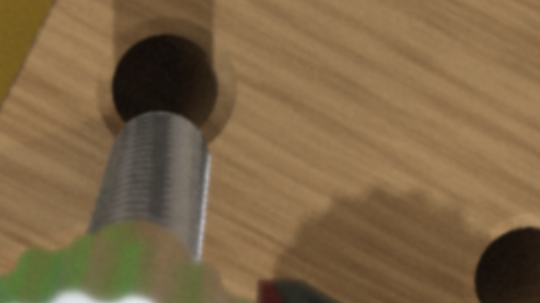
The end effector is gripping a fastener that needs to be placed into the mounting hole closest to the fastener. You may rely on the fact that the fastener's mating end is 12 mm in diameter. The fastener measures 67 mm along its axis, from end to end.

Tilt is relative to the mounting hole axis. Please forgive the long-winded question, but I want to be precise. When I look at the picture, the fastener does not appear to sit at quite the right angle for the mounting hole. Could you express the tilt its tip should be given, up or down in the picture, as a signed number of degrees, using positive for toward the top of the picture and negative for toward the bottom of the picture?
-15°
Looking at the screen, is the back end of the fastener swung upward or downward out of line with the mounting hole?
downward
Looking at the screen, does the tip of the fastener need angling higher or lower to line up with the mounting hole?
Lower
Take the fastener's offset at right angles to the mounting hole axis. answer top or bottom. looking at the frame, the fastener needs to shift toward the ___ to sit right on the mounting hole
top
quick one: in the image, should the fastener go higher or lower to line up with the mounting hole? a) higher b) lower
a
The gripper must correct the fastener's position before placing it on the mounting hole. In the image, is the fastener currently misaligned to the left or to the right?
To the left
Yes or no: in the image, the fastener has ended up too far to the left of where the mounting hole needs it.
Yes
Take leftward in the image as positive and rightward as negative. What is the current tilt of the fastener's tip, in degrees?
-9°
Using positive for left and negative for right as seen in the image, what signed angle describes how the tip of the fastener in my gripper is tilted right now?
-9°
